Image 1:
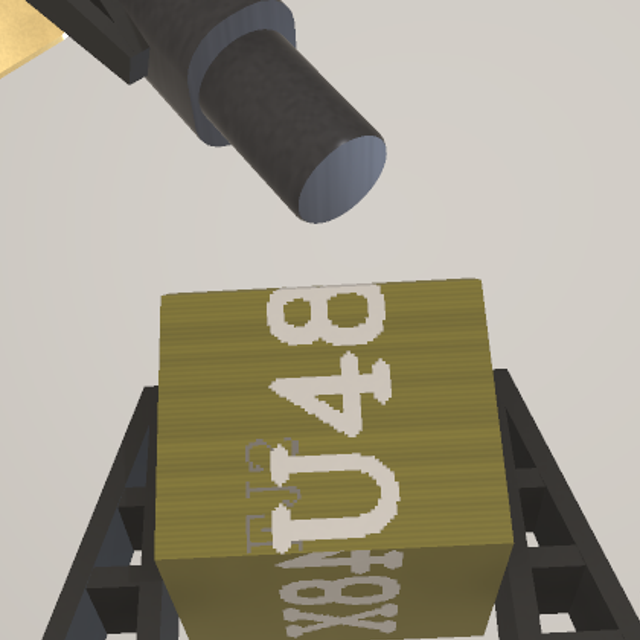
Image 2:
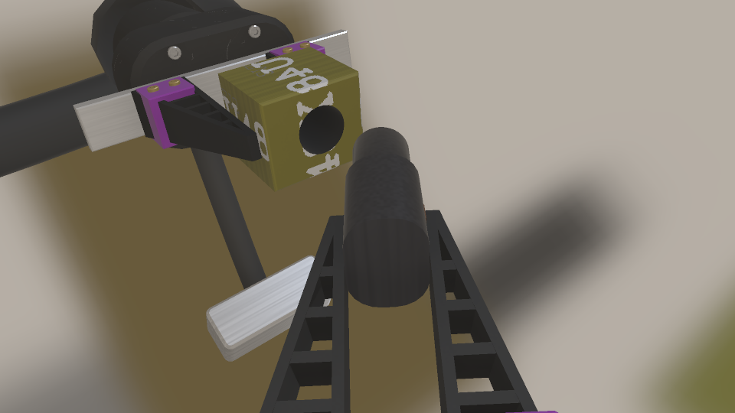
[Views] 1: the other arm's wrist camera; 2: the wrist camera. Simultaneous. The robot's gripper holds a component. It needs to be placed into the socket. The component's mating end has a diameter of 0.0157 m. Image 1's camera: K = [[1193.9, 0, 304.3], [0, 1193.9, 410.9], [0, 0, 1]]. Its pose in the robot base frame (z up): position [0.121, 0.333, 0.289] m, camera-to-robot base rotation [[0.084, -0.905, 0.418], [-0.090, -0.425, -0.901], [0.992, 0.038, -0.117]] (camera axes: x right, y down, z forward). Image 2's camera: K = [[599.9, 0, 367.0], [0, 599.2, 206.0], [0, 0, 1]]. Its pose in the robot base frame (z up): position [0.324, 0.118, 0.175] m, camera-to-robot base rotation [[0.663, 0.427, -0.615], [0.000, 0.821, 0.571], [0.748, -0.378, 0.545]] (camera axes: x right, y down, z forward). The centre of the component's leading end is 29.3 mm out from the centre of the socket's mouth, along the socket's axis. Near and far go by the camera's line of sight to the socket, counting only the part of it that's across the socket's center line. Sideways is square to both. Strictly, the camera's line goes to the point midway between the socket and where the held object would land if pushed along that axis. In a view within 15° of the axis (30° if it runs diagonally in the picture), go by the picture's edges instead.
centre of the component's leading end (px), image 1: [343, 180]
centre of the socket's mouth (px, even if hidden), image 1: [337, 353]
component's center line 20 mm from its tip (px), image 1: [257, 90]
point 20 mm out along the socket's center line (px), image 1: [330, 218]
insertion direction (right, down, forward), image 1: [0.04, 0.89, -0.46]
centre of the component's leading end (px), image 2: [380, 150]
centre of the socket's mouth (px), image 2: [322, 130]
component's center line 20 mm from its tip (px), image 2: [382, 190]
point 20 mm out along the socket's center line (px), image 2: [357, 154]
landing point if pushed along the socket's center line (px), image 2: [326, 115]
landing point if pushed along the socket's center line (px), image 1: [354, 370]

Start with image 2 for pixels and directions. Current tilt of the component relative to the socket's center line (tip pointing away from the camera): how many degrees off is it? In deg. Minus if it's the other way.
25

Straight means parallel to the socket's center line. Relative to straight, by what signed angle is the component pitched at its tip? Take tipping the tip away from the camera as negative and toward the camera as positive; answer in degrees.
-25°

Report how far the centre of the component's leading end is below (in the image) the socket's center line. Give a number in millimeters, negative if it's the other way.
-4.6

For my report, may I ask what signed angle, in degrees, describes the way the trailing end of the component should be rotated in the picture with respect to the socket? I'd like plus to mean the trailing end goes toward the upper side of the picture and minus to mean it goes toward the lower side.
+24°

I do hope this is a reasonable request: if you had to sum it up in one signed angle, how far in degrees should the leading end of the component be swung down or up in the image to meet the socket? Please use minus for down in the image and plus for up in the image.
-24°
